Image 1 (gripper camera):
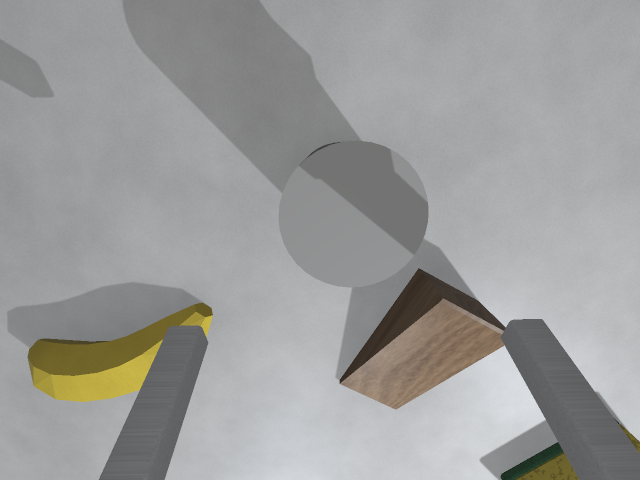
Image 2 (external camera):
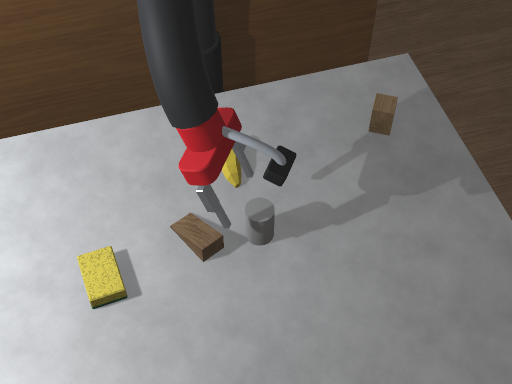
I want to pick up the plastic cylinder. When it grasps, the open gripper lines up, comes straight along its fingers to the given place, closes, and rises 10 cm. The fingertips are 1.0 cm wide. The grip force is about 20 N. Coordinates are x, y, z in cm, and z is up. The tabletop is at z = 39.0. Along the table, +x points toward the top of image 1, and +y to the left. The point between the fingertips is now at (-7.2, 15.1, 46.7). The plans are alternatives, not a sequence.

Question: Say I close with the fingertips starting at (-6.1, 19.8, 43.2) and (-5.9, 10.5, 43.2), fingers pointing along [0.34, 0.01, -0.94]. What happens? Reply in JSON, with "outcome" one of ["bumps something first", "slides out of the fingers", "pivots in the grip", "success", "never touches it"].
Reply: {"outcome": "slides out of the fingers"}

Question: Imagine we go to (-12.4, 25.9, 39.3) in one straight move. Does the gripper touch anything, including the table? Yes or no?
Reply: Yes

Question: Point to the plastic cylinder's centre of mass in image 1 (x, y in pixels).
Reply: (344, 200)

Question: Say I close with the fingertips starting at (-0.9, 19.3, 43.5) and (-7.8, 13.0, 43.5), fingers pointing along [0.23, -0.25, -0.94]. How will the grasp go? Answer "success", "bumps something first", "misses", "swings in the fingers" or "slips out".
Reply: success

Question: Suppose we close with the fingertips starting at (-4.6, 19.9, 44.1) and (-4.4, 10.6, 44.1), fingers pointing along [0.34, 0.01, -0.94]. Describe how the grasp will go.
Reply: It's held firmly, and lifts cleanly.

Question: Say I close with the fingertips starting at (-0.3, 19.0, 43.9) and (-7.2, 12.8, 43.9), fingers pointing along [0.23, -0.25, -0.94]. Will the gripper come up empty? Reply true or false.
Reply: false

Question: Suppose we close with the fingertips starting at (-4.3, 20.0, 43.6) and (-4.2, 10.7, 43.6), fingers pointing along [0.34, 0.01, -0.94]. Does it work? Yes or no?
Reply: Yes

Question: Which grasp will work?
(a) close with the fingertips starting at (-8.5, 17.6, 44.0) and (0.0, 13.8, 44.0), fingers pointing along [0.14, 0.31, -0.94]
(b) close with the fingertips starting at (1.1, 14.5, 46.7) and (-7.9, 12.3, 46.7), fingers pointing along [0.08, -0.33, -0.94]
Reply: (a)

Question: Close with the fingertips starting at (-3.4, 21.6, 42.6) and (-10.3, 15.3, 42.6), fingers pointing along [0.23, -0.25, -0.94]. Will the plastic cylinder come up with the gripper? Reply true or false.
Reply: false

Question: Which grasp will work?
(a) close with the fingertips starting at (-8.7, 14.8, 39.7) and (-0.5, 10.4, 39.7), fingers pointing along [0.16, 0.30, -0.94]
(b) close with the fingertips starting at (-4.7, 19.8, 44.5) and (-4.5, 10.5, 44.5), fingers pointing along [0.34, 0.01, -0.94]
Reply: (b)
